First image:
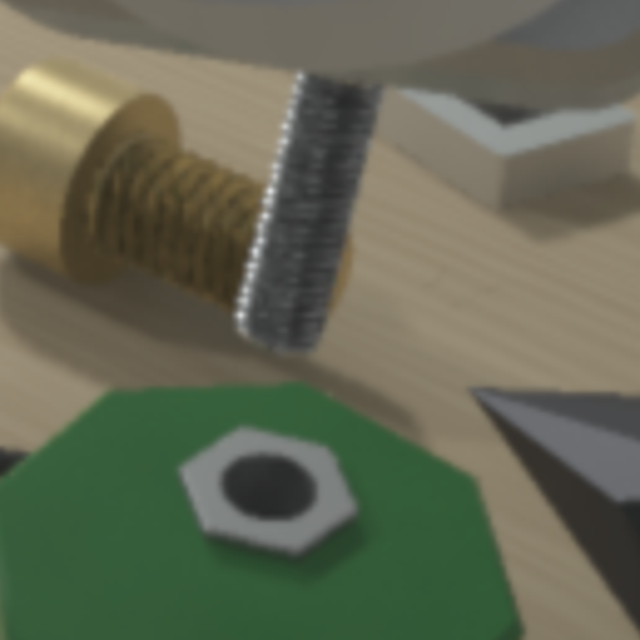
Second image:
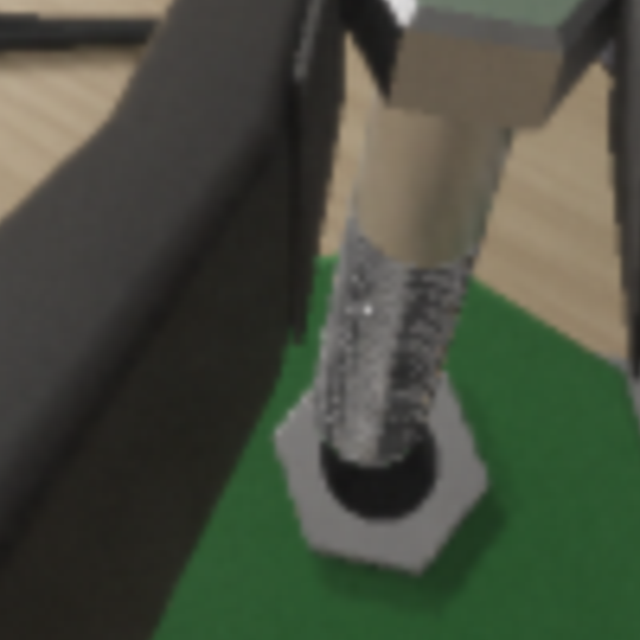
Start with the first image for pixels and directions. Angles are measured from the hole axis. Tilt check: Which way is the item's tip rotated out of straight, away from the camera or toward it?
The tip is rotated 13° toward the camera.

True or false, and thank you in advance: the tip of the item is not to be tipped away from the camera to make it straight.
False

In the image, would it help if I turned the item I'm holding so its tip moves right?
Yes
